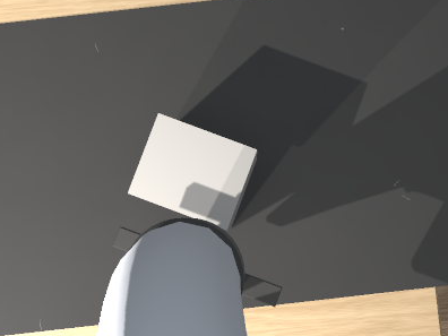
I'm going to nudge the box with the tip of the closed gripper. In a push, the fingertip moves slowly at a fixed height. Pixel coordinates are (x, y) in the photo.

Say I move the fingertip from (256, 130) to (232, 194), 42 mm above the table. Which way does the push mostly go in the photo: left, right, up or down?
down

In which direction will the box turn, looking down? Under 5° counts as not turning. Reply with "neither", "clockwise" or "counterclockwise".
clockwise
